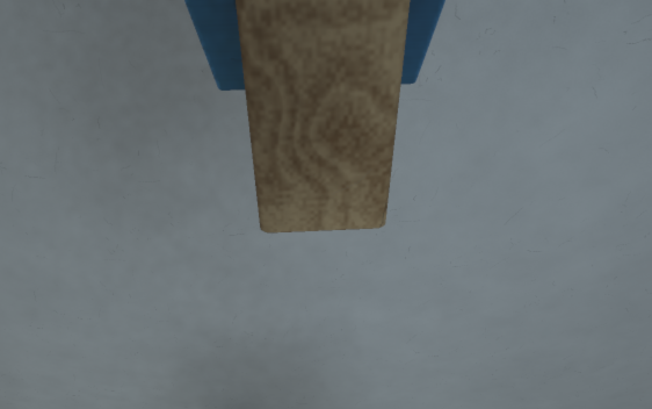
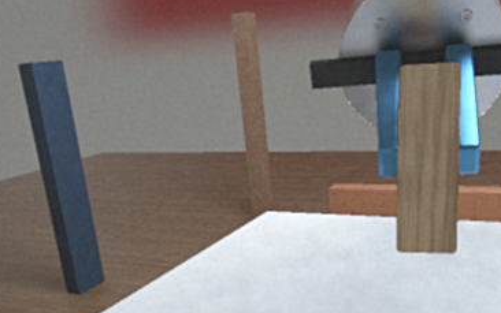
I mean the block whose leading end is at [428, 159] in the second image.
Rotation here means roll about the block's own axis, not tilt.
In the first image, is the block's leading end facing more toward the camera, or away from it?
Away
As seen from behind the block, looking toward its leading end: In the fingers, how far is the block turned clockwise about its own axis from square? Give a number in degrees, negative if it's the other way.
-2.2
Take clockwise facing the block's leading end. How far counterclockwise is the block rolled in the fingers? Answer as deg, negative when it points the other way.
-2.2
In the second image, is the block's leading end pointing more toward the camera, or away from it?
Toward
